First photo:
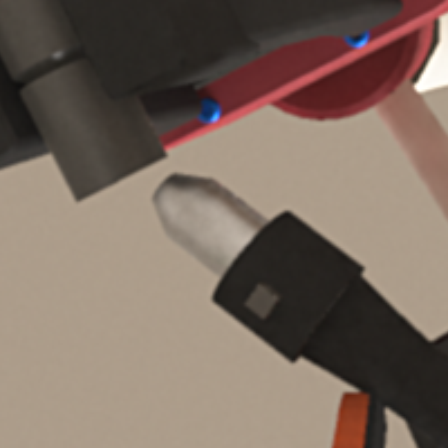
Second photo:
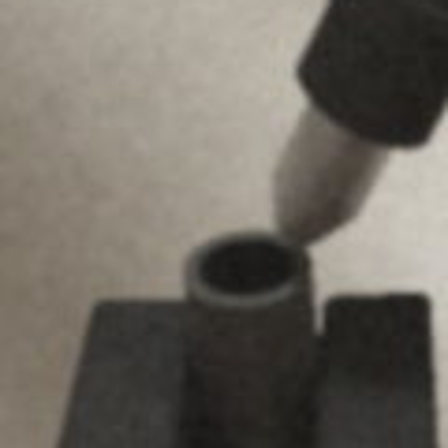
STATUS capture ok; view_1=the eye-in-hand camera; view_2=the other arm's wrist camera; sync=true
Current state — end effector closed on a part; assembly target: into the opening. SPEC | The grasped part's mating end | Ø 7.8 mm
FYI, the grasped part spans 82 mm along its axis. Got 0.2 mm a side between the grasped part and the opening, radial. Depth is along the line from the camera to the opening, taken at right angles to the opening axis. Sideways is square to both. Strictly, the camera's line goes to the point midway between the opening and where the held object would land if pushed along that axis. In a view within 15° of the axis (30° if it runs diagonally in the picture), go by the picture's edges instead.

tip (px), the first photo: (164, 187)
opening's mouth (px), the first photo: (123, 179)
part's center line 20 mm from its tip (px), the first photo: (306, 295)
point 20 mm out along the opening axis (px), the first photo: (204, 337)
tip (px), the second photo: (295, 232)
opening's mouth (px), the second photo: (247, 267)
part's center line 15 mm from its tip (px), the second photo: (377, 73)
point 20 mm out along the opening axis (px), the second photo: (226, 48)
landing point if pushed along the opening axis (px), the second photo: (297, 261)
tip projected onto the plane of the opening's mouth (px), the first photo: (152, 164)
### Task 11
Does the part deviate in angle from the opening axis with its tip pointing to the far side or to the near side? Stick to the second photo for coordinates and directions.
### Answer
near side
